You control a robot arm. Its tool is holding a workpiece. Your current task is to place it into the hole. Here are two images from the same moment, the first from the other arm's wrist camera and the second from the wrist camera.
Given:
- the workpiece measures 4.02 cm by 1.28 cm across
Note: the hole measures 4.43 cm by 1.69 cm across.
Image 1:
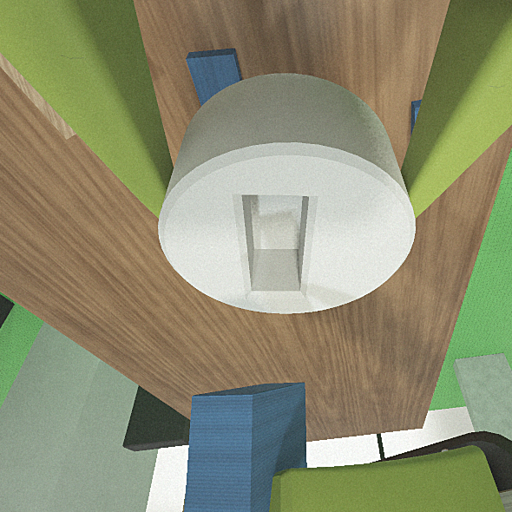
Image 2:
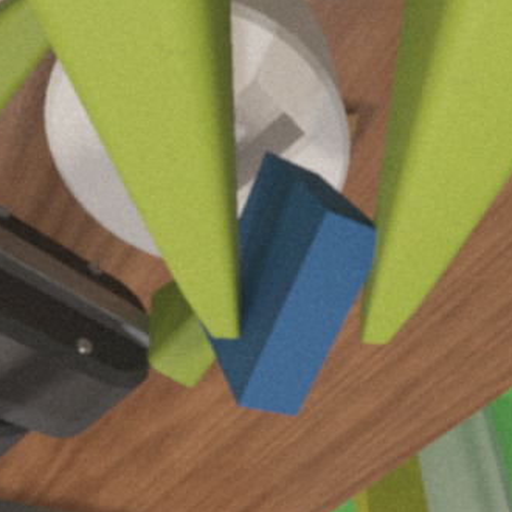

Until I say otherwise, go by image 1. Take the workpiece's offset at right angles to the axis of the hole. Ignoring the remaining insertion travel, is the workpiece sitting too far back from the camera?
Yes.

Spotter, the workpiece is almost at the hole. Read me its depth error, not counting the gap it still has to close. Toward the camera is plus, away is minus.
-7.9 mm

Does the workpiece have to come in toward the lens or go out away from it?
in

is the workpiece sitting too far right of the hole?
no

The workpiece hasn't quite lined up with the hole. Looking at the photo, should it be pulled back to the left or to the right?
It should be pulled back to the right.

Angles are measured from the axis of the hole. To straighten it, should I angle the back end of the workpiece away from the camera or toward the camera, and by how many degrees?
Toward the camera, 21 degrees

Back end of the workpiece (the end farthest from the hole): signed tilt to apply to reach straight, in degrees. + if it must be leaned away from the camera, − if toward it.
-21°
